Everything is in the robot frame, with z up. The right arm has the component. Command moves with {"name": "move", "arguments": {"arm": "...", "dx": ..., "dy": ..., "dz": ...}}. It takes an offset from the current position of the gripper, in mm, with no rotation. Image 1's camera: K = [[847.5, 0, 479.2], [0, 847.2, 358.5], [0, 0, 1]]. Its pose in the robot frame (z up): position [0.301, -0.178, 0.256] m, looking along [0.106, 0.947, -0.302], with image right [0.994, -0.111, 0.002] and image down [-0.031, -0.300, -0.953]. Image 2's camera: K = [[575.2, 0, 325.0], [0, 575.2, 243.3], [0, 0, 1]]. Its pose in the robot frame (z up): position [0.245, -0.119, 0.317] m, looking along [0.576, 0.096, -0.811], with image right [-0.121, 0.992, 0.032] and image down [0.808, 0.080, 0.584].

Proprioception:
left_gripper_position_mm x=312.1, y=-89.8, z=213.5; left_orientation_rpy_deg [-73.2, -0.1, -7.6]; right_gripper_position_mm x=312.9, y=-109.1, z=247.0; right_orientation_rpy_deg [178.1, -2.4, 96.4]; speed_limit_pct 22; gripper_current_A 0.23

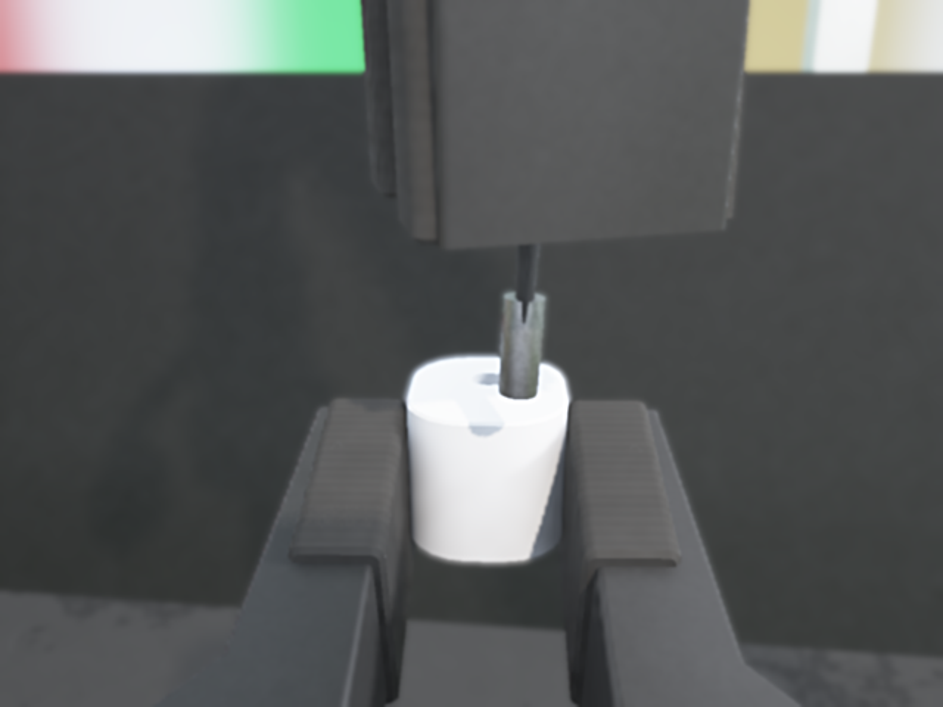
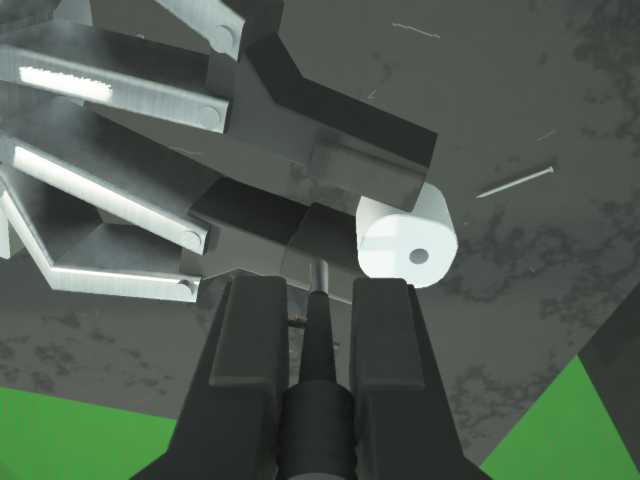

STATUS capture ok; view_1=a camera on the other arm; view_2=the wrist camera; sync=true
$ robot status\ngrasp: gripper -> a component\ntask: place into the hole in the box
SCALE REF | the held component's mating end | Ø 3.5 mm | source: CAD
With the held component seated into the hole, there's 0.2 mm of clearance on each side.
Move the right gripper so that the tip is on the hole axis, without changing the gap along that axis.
{"name": "move", "arguments": {"arm": "right", "dx": -0.1, "dy": 20.3, "dz": 0.9}}
